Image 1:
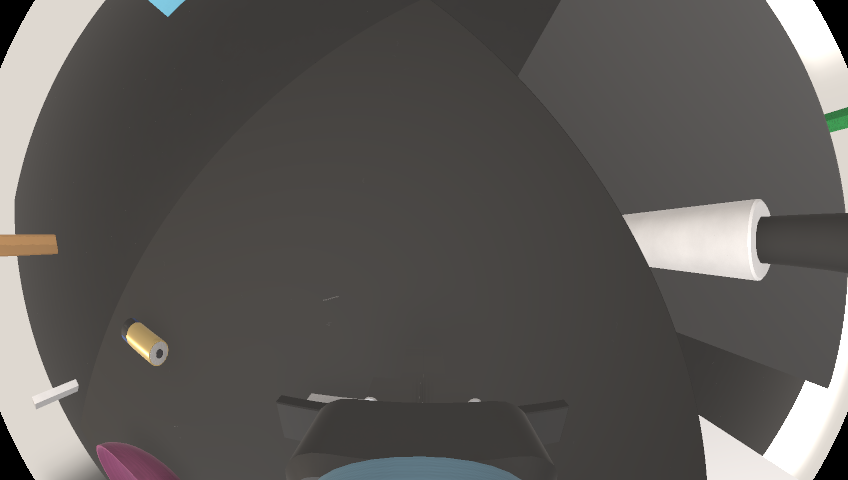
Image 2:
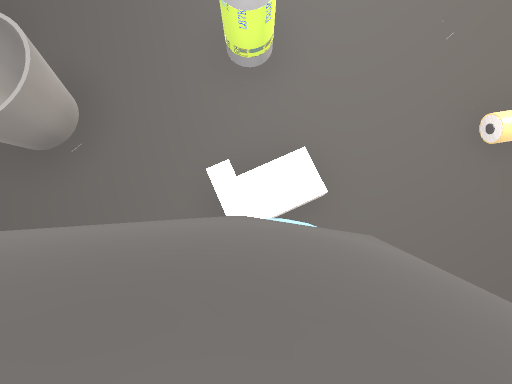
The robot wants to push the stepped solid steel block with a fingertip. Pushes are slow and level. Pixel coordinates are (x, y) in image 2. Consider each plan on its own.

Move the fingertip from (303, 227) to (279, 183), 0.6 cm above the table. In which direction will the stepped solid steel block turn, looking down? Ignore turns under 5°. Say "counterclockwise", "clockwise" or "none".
counterclockwise

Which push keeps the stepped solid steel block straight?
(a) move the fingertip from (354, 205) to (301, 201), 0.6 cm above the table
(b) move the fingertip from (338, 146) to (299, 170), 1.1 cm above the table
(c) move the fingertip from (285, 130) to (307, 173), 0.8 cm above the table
(b)

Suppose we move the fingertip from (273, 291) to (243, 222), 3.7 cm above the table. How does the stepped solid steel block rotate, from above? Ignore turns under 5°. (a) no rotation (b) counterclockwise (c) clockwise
c

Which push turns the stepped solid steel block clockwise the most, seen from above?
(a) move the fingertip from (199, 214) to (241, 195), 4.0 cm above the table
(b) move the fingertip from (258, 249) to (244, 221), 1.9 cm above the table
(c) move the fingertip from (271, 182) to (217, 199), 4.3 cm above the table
(b)

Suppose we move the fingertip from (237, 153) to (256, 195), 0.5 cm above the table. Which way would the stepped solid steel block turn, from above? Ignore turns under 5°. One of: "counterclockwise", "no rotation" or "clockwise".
no rotation

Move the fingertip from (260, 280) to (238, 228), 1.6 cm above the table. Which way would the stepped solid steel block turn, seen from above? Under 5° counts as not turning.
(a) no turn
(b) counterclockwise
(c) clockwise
c

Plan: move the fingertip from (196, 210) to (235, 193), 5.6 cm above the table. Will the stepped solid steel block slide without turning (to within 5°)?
Yes.

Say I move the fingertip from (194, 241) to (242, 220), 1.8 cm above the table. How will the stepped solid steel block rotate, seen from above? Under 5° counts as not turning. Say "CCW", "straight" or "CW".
CCW

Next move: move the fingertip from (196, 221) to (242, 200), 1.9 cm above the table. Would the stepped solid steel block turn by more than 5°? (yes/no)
no
